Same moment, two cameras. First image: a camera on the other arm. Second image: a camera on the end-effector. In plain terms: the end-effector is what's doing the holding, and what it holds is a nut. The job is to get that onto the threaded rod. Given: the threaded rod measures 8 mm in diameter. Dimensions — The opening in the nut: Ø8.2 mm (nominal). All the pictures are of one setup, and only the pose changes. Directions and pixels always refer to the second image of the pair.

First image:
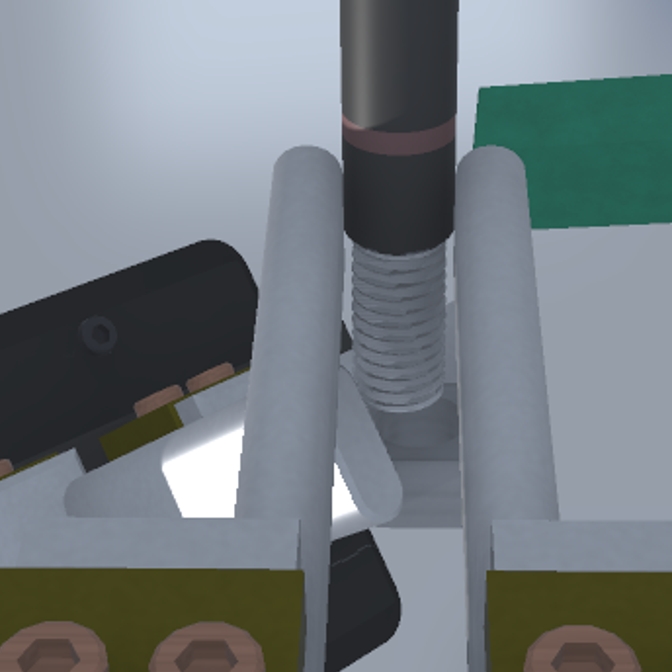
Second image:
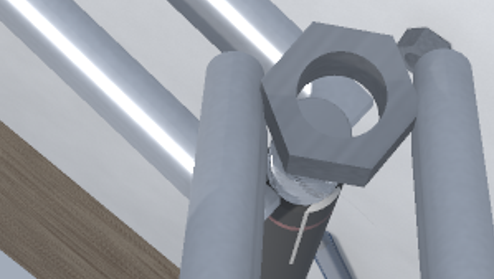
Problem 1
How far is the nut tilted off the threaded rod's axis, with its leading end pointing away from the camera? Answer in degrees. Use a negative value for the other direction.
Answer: -2
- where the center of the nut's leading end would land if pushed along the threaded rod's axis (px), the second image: (332, 127)
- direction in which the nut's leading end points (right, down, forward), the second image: [-0.07, 0.28, 0.96]

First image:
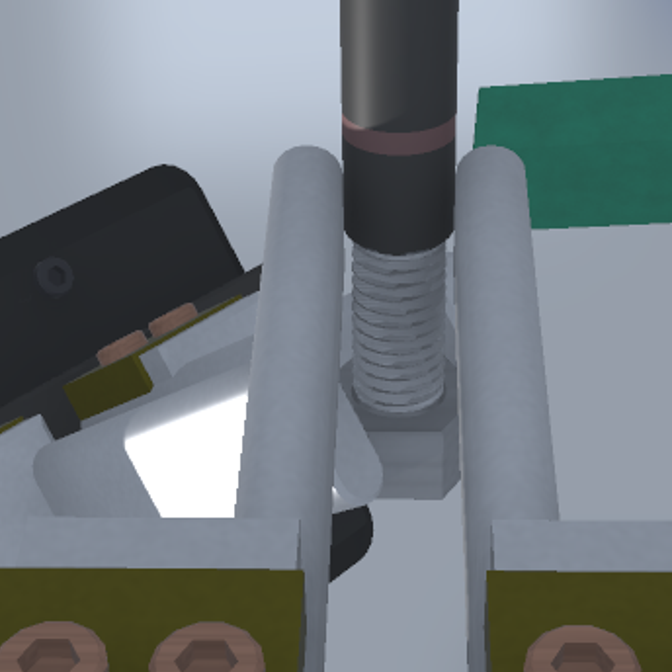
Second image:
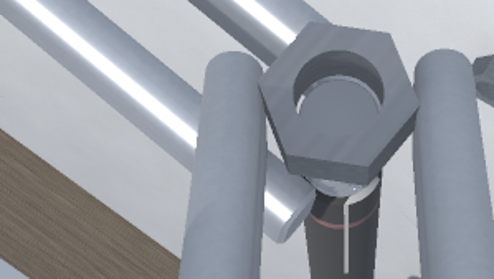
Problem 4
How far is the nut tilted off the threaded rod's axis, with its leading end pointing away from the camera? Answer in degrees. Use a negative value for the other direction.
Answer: 0
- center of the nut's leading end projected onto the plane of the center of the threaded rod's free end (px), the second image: (339, 116)
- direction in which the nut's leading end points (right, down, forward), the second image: [0.02, 0.29, 0.96]

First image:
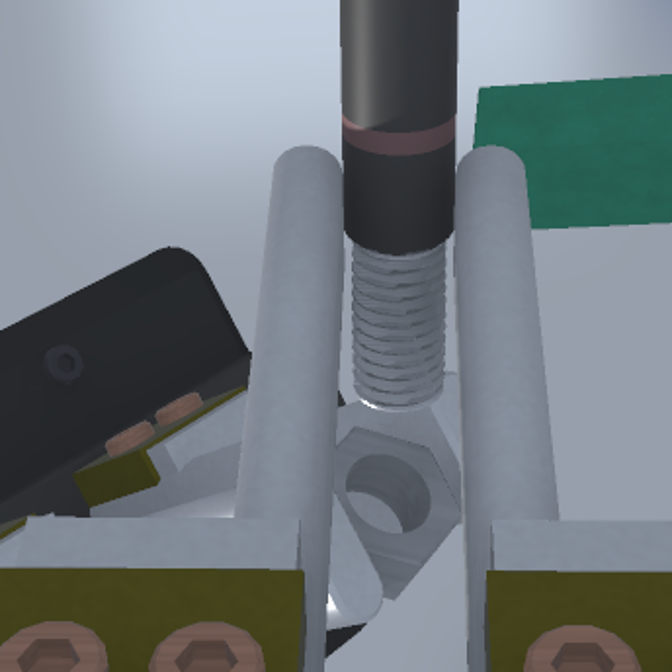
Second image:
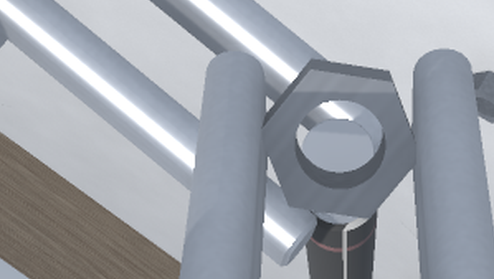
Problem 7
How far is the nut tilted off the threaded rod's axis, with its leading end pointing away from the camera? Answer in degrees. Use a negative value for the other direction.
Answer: 29
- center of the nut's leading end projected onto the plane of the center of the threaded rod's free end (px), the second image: (340, 165)
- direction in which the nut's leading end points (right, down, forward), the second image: [0.00, -0.20, 0.98]
